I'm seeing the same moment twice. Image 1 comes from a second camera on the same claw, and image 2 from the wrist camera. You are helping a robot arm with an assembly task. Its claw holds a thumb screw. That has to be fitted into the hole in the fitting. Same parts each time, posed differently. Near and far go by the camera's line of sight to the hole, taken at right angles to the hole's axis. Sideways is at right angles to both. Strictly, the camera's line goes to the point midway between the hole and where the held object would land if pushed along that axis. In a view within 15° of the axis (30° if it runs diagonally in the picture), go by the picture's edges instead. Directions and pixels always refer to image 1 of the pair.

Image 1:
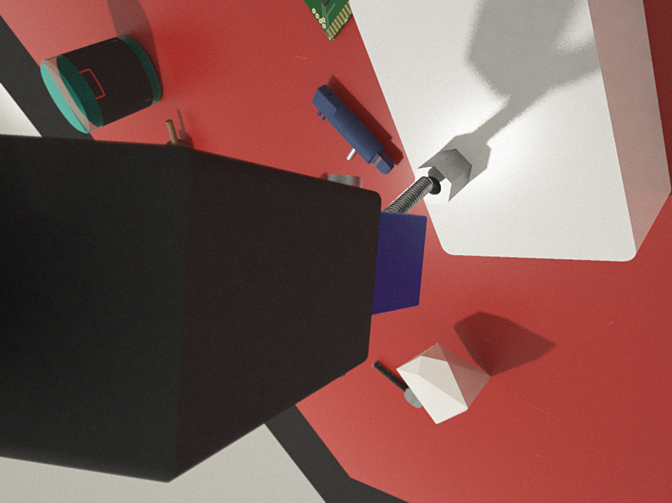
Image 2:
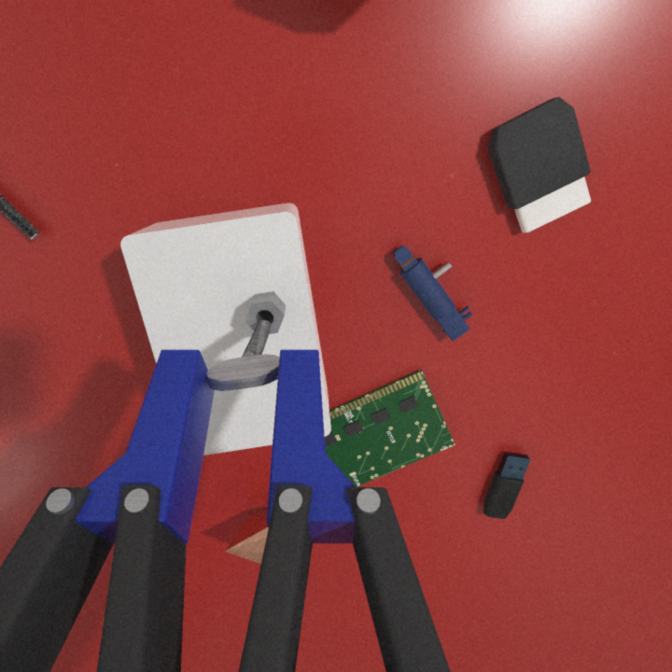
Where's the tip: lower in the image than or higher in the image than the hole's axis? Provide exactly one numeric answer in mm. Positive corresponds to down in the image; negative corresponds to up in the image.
-2
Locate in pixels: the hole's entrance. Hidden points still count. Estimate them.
x=432, y=185
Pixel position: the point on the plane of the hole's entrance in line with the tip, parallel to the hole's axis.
x=430, y=179

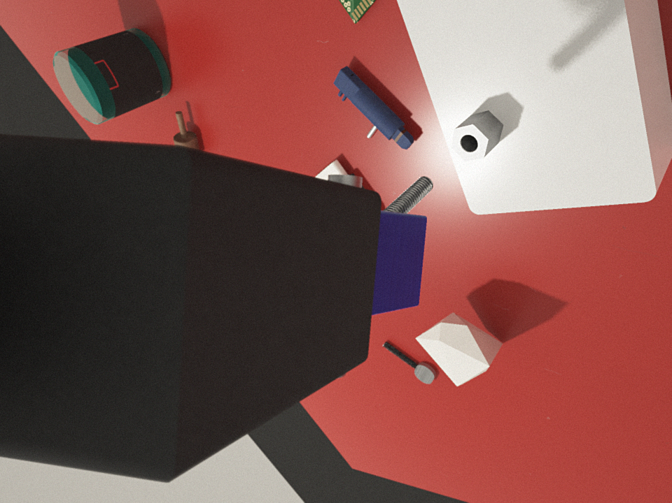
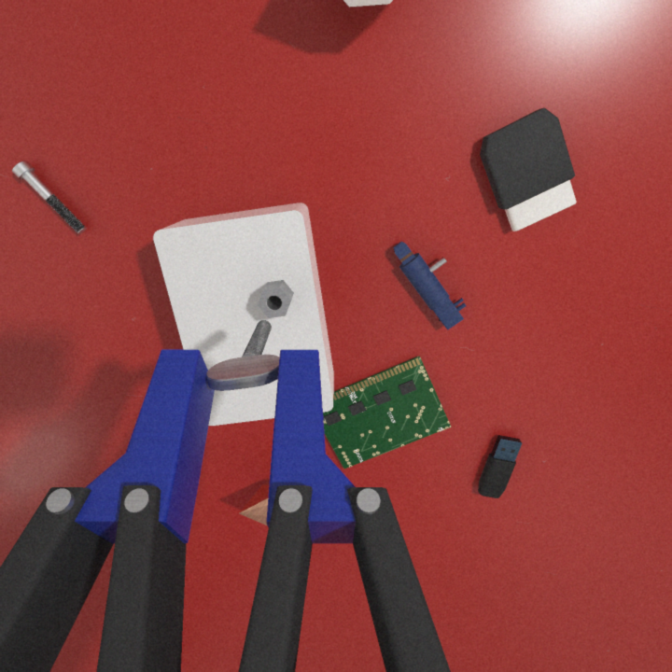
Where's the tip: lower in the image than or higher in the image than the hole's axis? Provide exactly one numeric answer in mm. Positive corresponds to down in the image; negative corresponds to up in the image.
0
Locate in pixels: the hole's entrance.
x=468, y=143
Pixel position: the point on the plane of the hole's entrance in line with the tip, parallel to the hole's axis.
x=468, y=143

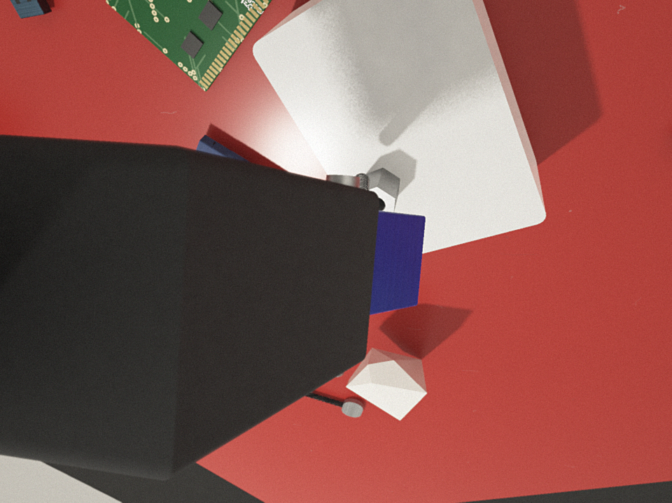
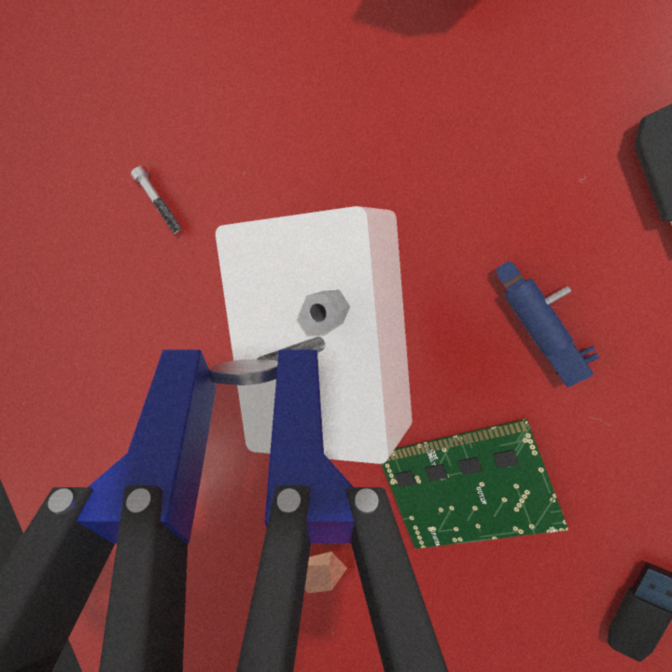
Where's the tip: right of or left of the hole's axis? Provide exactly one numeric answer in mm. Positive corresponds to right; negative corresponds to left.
-6
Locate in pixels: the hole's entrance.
x=375, y=204
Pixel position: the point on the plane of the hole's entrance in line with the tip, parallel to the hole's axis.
x=362, y=179

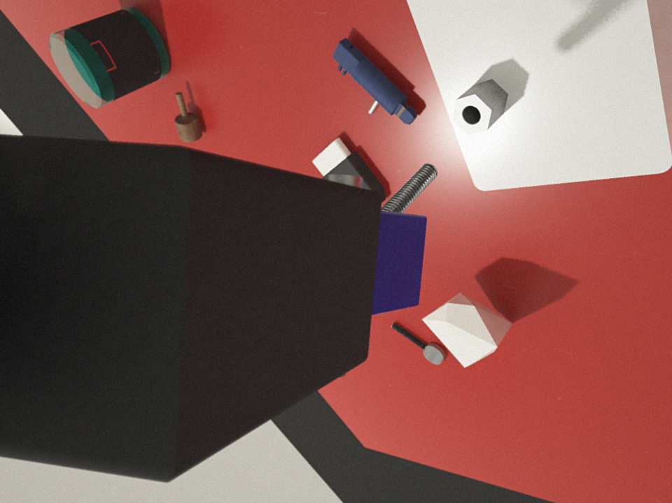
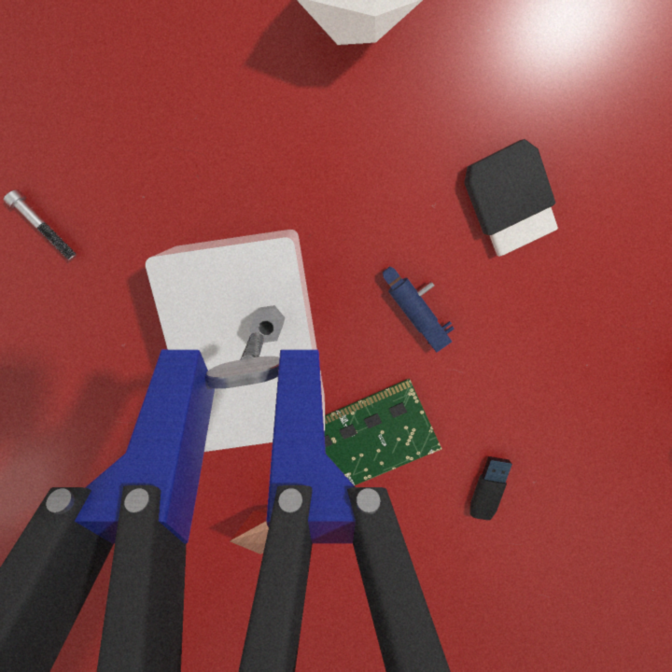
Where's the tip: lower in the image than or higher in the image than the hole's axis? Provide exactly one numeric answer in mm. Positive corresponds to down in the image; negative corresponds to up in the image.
3
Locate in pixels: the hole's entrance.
x=471, y=115
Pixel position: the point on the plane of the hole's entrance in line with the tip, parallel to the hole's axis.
x=474, y=128

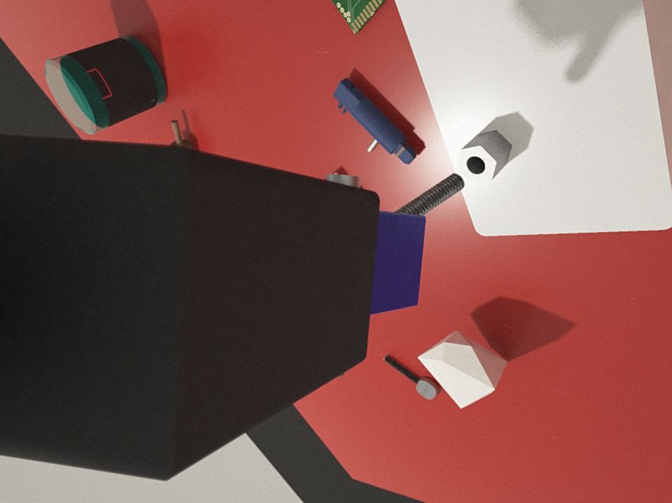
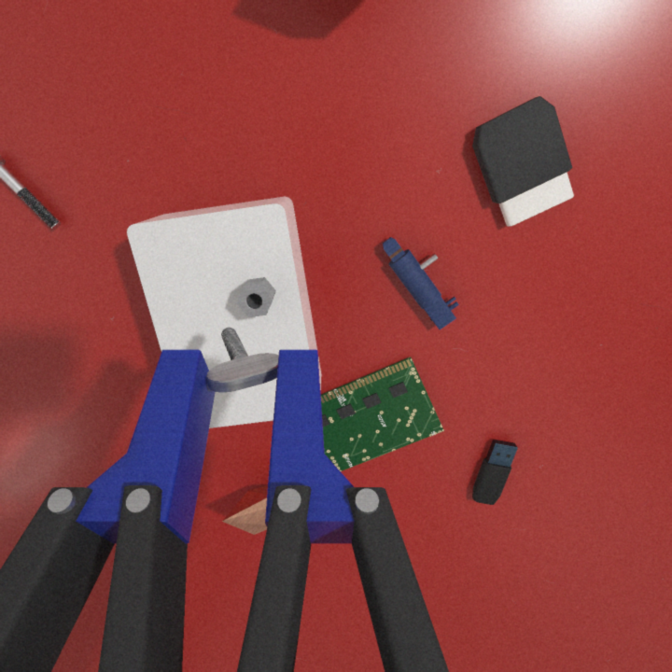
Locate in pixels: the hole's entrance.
x=475, y=165
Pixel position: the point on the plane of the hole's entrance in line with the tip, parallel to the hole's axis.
x=490, y=148
